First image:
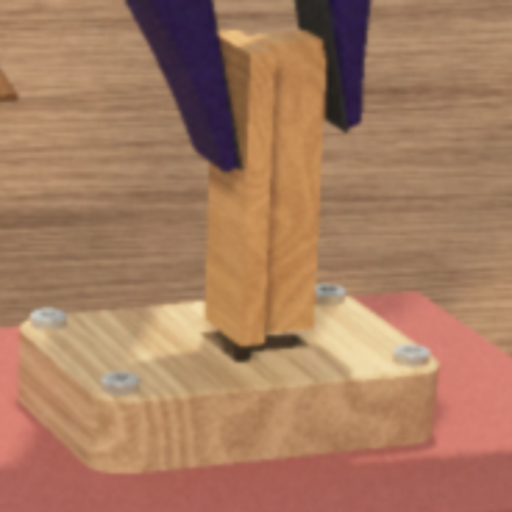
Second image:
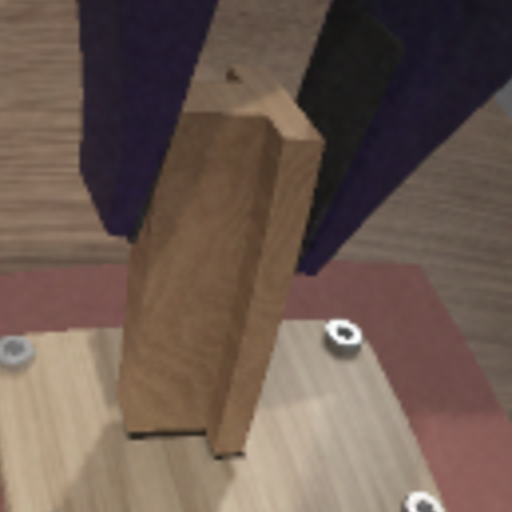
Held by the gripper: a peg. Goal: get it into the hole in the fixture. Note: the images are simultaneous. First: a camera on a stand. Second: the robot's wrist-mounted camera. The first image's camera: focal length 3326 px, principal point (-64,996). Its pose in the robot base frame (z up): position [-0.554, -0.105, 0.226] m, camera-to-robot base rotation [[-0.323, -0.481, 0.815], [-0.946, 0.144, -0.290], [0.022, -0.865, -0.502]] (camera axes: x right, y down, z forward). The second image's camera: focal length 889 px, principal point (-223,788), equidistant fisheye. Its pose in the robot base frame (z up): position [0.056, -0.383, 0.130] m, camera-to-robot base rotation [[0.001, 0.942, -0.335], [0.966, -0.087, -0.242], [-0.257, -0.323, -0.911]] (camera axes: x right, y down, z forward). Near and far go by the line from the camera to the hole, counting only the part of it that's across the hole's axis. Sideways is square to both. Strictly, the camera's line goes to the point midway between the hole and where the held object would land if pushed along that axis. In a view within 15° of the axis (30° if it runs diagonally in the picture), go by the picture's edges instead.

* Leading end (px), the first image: (264,327)
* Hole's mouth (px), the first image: (260,343)
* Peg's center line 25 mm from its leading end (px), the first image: (269,189)
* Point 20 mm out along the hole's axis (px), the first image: (268,234)
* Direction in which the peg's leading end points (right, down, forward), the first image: [0.01, 0.87, 0.49]
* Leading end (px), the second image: (175,411)
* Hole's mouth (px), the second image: (178,417)
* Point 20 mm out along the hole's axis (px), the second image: (192,316)
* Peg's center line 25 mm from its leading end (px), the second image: (198,279)
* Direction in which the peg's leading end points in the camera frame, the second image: [0.23, 0.31, 0.92]
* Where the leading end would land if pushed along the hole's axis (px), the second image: (173,422)
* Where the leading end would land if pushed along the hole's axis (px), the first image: (263,341)
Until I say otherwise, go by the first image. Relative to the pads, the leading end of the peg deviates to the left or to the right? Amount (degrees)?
13 deg left
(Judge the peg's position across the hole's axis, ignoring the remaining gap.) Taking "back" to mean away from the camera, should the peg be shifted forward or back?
forward
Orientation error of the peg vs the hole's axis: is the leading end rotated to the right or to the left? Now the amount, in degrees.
2 deg right
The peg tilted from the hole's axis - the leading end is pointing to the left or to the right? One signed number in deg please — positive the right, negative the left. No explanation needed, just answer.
+2
